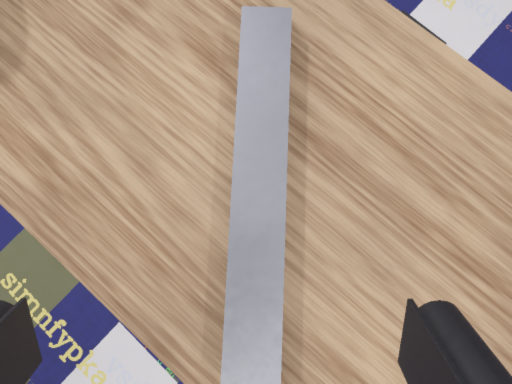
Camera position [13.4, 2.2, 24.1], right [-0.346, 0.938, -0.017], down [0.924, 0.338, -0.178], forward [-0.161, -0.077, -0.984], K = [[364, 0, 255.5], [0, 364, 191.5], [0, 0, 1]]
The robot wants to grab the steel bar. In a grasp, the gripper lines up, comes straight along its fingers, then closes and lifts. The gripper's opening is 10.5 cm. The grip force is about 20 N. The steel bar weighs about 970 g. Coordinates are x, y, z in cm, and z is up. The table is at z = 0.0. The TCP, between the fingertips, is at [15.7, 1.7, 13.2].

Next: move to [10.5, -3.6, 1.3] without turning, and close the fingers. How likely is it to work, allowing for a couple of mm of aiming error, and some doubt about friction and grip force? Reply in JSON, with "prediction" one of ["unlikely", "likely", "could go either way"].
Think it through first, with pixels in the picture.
Open fingertips: [110, 183] and [274, 182]
Their height above the table: 1.3 cm
Way in: a finger hits the steel bar at [276, 202].
Answer: {"prediction": "unlikely"}

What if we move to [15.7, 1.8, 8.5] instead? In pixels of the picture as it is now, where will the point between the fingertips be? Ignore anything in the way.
[233, 309]

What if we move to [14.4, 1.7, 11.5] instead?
[237, 282]

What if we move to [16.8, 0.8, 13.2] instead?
[171, 354]
